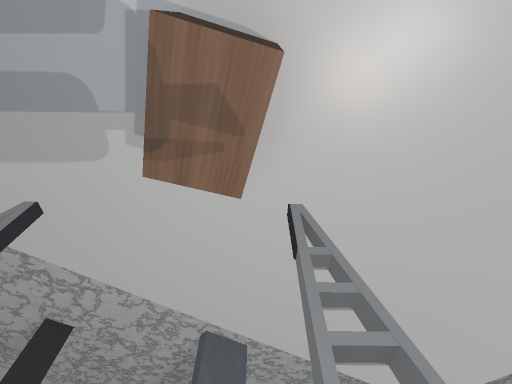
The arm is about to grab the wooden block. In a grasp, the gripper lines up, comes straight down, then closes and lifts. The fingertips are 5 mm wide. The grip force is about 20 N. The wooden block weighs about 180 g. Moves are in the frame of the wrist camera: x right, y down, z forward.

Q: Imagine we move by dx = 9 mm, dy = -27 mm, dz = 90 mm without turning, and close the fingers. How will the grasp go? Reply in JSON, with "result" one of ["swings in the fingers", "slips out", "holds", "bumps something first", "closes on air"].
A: {"result": "slips out"}
